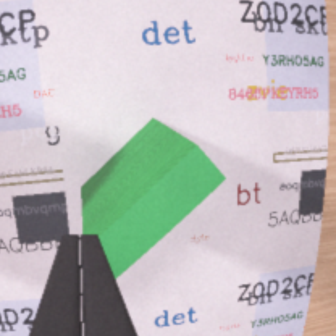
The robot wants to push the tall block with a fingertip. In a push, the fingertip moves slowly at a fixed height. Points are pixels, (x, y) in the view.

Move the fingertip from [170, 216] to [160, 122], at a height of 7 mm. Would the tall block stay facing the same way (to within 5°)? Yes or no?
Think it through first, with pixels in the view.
In the view, it goes mostly up.
The center of mass is at [138, 183]. Projected to the push's height, it's at [128, 166].
The push's line passes right of the center of mass.
Pushing up, right of the center of mass, turns it counterclockwise.
Answer: No
